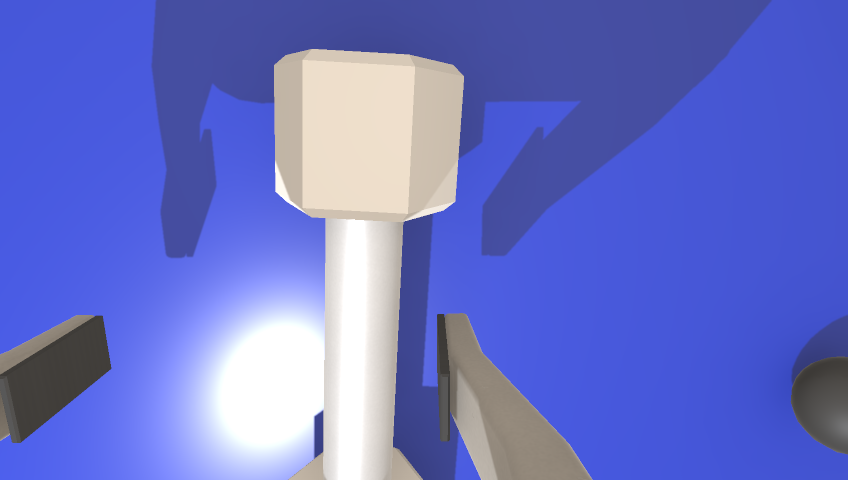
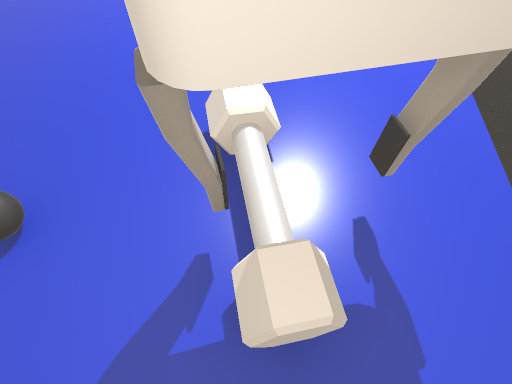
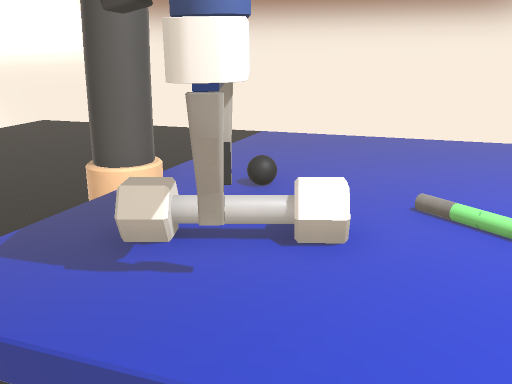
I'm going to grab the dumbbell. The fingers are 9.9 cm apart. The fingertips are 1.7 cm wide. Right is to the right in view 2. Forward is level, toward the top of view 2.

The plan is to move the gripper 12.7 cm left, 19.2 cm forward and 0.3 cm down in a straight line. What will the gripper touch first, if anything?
Nothing
